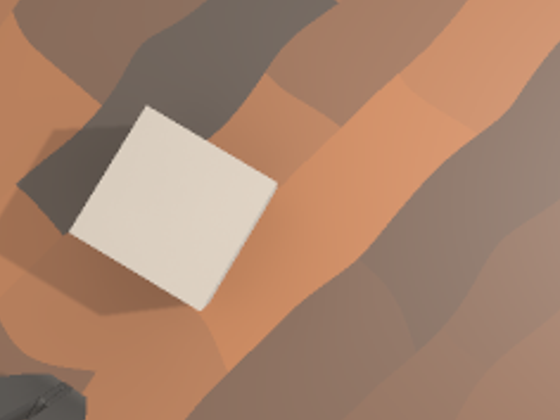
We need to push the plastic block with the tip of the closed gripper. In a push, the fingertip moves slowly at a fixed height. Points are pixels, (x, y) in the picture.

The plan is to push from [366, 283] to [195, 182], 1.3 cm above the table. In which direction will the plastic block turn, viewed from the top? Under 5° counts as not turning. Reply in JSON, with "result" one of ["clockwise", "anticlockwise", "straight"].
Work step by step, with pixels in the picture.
In the picture, it goes mostly left.
The center of mass is at [179, 210].
The push's line passes above the center of mass.
Pushing left, above the center of mass, turns it counterclockwise.
Answer: {"result": "anticlockwise"}
